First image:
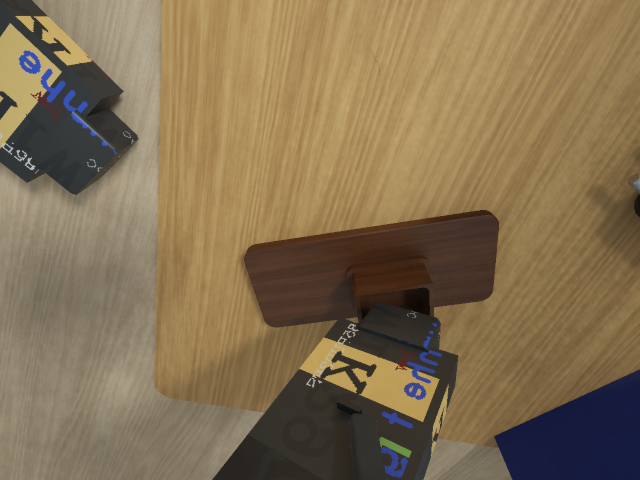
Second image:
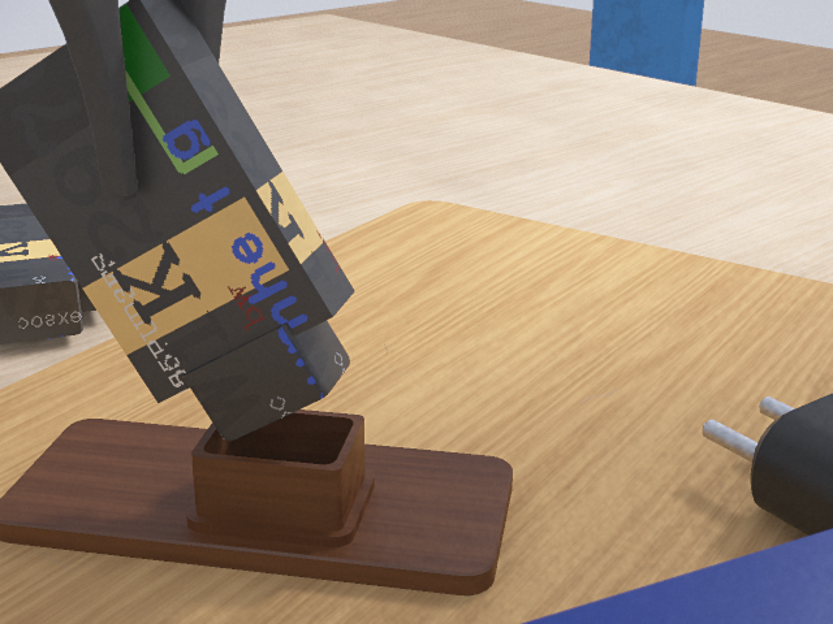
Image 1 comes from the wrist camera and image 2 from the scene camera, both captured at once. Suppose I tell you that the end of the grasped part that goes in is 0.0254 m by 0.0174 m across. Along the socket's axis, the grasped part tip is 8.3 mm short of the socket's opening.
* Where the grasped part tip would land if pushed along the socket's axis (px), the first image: (402, 311)
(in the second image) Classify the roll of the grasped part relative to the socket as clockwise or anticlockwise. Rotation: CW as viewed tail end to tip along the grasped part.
Clockwise
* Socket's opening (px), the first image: (395, 310)
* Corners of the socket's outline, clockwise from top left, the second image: (231, 407), (356, 418), (333, 465), (199, 452)
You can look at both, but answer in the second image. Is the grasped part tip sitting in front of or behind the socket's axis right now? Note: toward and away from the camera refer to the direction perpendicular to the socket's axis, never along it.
In front
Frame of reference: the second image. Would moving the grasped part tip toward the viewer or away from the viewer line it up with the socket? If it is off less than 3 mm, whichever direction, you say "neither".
neither
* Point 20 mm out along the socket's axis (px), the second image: (275, 345)
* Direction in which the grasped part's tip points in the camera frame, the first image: [0.52, -0.46, 0.72]
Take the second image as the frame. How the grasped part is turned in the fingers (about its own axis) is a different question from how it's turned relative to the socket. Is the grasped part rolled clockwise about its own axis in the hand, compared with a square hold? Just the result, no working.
No
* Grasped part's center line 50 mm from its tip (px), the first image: (343, 440)
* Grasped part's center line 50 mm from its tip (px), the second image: (151, 182)
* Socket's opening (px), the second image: (280, 435)
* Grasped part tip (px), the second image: (289, 402)
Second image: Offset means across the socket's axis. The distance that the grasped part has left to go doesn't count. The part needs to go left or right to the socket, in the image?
Left
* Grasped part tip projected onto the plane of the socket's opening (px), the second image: (291, 439)
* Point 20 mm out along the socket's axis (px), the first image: (405, 348)
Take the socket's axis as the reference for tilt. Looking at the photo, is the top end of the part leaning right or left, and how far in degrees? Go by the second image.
Left, 28°
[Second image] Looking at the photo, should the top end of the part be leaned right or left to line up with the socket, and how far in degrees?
Right, 28°
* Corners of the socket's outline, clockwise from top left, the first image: (358, 296), (429, 286), (430, 323), (364, 331)
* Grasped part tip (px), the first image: (406, 326)
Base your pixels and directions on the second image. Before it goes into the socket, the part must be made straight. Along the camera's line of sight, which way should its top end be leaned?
Toward the camera
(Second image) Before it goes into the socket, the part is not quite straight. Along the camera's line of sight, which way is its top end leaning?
Away from the camera
